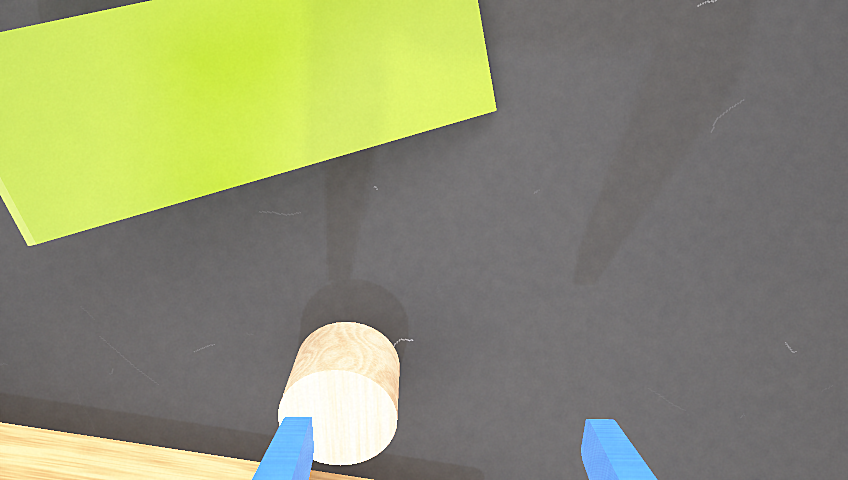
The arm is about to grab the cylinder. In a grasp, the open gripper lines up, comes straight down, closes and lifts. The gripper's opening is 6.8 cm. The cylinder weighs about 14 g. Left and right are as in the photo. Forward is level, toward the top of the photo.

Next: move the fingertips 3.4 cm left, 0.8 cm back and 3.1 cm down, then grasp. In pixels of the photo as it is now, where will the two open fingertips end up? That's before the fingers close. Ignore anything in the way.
(221, 382) and (442, 384)

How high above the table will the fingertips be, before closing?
1.3 cm

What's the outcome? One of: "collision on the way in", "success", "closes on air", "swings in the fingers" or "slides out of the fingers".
success
